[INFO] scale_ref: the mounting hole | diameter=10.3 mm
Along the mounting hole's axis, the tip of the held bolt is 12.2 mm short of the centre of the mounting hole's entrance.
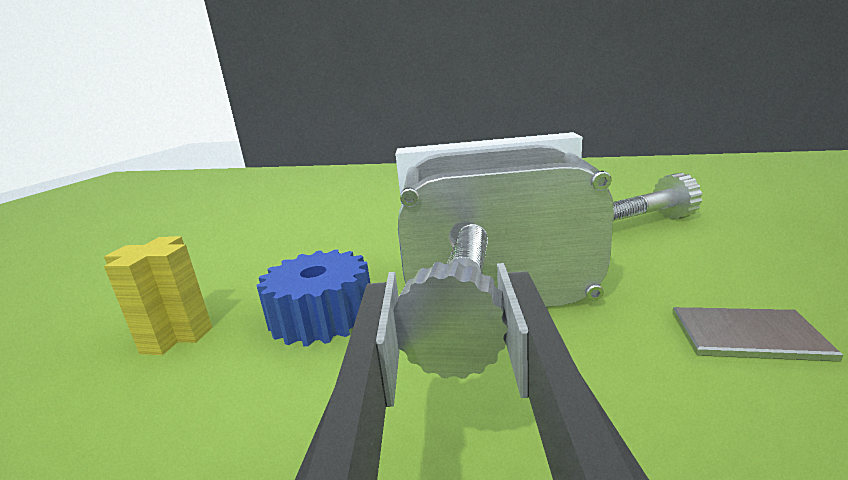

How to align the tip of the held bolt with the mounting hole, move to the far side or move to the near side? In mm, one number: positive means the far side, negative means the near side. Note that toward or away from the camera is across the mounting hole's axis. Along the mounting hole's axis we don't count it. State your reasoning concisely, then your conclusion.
Tip at (472, 238), mounting hole at (464, 236)
Gap along the axis ≈ 12.2 mm
Pushed straight in, it lands at (469, 225)
Its miss has a component of 9.9 px to the near side
Scale that way ≈ 2.65 px/mm
Offset = 9.9 / 2.65 = 3.7 mm
Answer: 3.7
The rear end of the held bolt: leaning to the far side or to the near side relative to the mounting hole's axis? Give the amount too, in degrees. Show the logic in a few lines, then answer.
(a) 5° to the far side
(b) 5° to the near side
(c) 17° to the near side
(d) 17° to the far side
Tip at (472, 238)
50 mm back along its center line: (452, 312)
If it were straight, that would be at (493, 323)
The difference has a component of 17.1 px to the near side
At about 3.92 px/mm, that's 17.1 / 3.92 = 4.4 mm
Its rear end leans asin(4.4 / 50) = 5° that way, so its tip points to the far side
Answer: b
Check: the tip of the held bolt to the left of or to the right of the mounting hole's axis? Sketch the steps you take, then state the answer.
Tip at (472, 238), mounting hole at (464, 236)
Gap along the axis ≈ 12.2 mm
Pushed straight in, it lands at (469, 225)
Its miss has a component of 7.0 px right
Scale that way ≈ 2.87 px/mm
Offset = 7.0 / 2.87 = 2.4 mm
Answer: right
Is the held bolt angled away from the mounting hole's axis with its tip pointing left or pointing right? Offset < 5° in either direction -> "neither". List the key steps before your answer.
Tip at (472, 238)
50 mm back along its center line: (452, 312)
If it were straight, that would be at (493, 323)
The difference has a component of 37.9 px left
At about 4.57 px/mm, that's 37.9 / 4.57 = 8.3 mm
Its rear end leans asin(8.3 / 50) = 10° that way, so its tip points right
Answer: right
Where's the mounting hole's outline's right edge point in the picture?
(479, 233)
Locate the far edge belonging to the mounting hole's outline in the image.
(467, 249)
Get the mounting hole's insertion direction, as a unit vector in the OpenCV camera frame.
[0.01, -0.38, 0.93]
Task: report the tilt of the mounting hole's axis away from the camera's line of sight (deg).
22°
